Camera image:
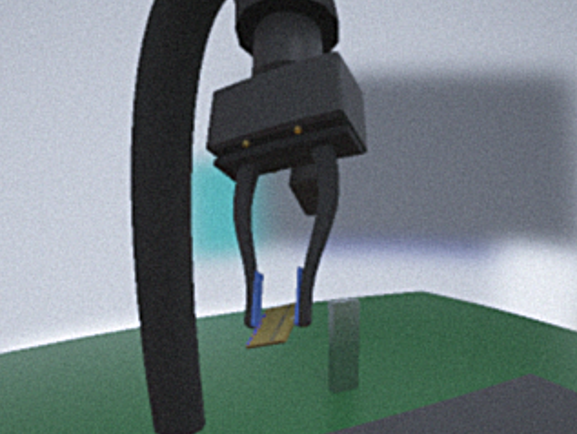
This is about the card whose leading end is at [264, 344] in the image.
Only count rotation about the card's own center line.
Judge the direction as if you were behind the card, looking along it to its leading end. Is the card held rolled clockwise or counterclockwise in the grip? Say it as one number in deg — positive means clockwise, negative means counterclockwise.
9
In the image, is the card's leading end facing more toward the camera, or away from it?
toward
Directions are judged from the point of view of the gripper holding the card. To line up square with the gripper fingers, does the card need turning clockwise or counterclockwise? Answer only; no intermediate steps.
counterclockwise
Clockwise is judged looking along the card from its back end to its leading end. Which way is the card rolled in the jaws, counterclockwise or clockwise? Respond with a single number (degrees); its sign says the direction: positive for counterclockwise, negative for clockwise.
-9
